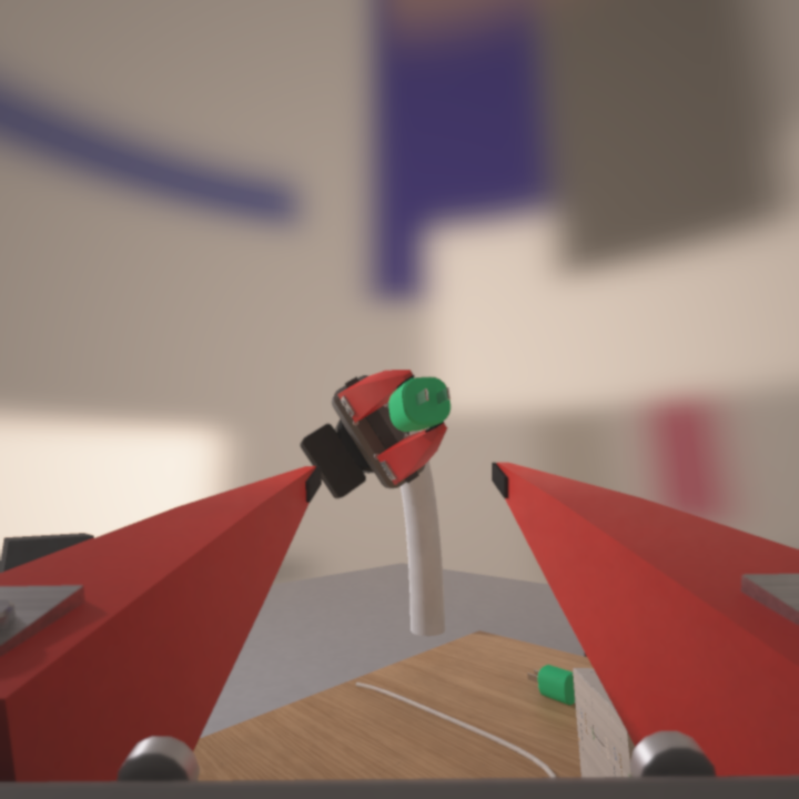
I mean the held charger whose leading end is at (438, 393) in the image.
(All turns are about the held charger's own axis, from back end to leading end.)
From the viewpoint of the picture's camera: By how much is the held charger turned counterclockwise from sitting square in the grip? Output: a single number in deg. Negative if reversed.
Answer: -26

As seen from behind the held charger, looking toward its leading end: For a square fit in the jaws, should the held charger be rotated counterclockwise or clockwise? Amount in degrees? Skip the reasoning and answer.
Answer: 26° clockwise
